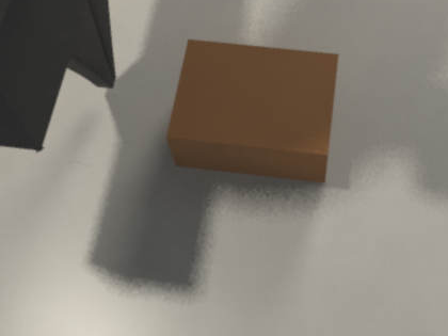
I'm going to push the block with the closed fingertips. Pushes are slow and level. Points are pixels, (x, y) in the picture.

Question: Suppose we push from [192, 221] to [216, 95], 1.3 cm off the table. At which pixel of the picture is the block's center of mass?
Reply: [256, 110]

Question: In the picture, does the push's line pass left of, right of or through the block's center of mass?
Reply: Left of it

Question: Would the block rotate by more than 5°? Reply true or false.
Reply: true
